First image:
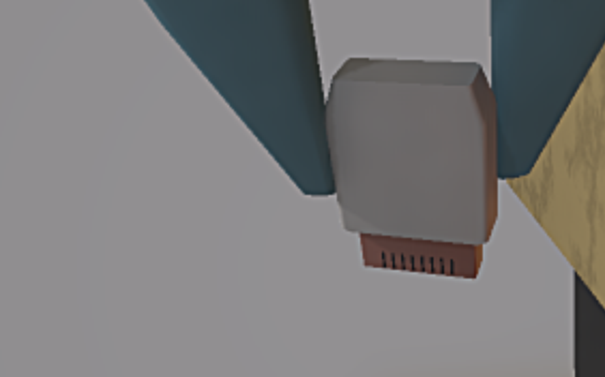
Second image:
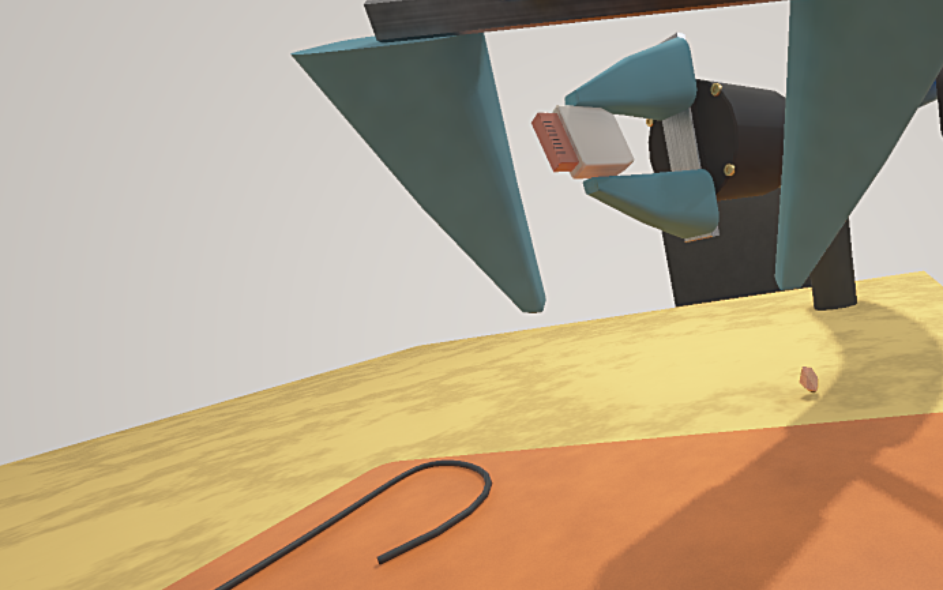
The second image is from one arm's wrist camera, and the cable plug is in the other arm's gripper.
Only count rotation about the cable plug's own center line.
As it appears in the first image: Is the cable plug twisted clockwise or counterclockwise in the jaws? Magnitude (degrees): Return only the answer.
Clockwise, 18°

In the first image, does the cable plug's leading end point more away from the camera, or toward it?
Away
